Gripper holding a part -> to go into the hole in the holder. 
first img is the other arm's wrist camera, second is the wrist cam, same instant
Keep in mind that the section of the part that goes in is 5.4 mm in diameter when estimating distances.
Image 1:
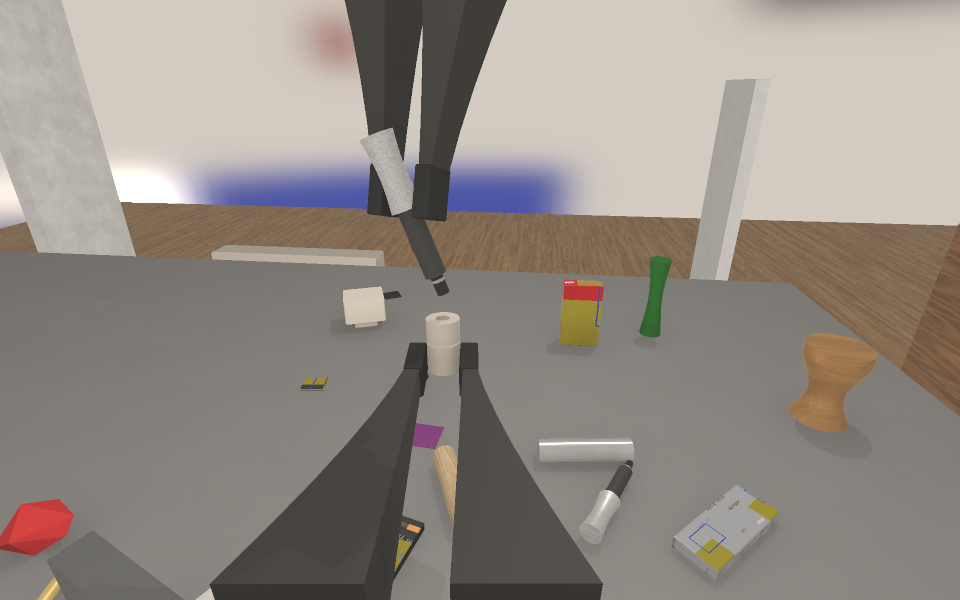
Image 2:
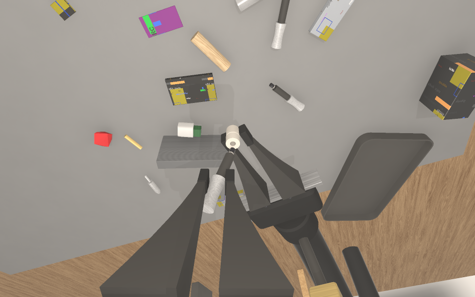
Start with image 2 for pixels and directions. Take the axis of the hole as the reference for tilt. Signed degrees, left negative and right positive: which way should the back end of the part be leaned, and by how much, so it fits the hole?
+18°
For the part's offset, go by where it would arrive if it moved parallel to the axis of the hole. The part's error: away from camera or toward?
Toward the camera.
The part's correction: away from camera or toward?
Away from the camera.
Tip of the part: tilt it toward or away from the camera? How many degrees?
Away, 9°
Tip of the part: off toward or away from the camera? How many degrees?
Toward, 9°
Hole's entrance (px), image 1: (442,318)
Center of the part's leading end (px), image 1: (443,293)
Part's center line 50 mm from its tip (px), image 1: (393,175)
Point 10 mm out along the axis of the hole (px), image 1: (441,295)
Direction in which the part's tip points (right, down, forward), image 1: [0.36, 0.89, 0.30]
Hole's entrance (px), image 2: (232,143)
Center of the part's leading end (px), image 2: (232,149)
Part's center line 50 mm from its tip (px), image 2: (213,192)
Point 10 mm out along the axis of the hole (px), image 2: (232,150)
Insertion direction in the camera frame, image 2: [-0.01, -0.62, 0.78]
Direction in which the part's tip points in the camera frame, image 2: [0.31, -0.70, 0.65]
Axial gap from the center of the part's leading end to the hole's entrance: 10.4 mm
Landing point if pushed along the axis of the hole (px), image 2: (232,142)
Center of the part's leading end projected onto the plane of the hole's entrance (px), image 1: (444,317)
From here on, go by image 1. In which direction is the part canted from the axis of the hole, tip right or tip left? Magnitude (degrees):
Right, 20°
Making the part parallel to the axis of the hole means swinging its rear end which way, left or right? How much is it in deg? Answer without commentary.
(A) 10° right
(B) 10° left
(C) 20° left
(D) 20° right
D
